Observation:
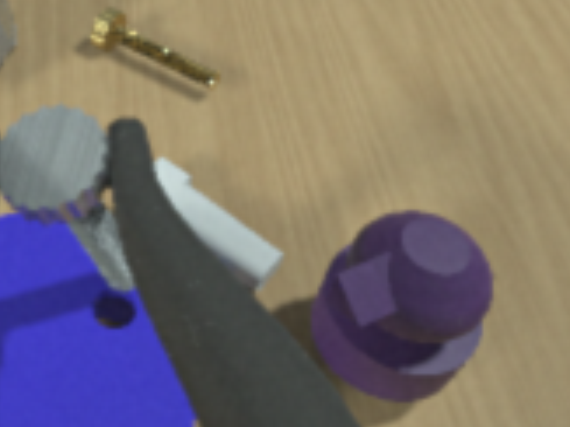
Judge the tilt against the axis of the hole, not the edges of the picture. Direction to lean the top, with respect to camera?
Away from the camera.
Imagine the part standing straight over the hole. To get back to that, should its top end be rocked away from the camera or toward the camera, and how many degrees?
Away from the camera, 11 degrees.
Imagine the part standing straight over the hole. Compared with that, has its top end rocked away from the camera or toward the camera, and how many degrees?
Toward the camera, 11 degrees.
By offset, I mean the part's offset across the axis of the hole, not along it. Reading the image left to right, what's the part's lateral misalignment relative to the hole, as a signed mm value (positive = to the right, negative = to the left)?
+1.9 mm
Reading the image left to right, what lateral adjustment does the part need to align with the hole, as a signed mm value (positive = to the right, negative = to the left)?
-1.9 mm
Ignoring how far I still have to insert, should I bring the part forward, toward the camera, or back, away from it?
I should bring it forward.
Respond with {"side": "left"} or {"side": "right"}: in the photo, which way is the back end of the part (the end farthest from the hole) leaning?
{"side": "left"}
